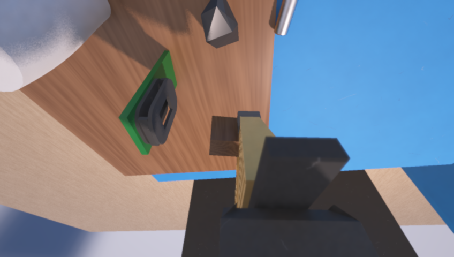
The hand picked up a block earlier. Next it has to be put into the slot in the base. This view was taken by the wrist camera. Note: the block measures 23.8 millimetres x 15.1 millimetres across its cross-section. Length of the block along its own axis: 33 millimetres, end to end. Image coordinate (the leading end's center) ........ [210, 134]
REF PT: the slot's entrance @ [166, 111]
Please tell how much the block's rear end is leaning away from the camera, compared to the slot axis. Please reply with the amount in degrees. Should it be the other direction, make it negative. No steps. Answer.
+6

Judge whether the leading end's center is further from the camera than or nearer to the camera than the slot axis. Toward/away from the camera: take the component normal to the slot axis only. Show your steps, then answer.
Leading end at [210, 134], slot at [166, 111]
Gap along the axis ≈ 38.0 mm
Pushed straight in, it lands at [155, 133]
Its miss has a component of 10.6 px nearer to the camera
Scale that way ≈ 0.53 px/mm
Offset = 10.6 / 0.53 = 20.0 mm
Final answer: Nearer

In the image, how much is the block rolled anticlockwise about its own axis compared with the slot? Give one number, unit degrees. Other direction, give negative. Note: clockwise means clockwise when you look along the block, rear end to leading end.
-4
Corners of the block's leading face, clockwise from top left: [212, 115], [210, 139], [209, 155], [210, 130]
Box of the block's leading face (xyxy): [209, 115, 212, 155]
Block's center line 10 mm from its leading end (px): [224, 135]
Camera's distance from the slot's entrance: 14.3 cm
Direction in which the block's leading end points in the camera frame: [-0.99, -0.08, -0.10]
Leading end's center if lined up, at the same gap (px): [213, 112]
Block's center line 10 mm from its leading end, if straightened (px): [224, 135]
